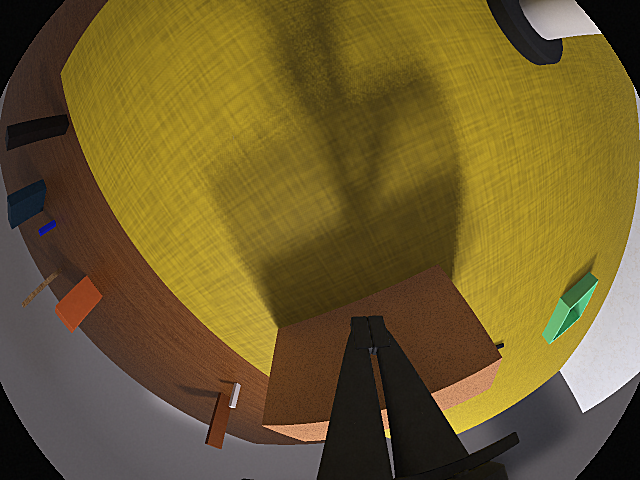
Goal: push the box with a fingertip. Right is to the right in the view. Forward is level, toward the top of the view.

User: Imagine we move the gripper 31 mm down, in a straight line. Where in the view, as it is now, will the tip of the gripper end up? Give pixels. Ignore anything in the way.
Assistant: (358, 286)

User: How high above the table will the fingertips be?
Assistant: 22 mm

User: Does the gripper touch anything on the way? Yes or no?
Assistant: No

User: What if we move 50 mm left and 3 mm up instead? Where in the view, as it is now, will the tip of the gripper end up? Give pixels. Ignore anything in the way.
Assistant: (275, 323)

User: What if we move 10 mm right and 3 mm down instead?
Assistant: (382, 315)

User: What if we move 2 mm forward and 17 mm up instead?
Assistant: (371, 342)

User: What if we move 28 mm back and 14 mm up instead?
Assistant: (362, 366)
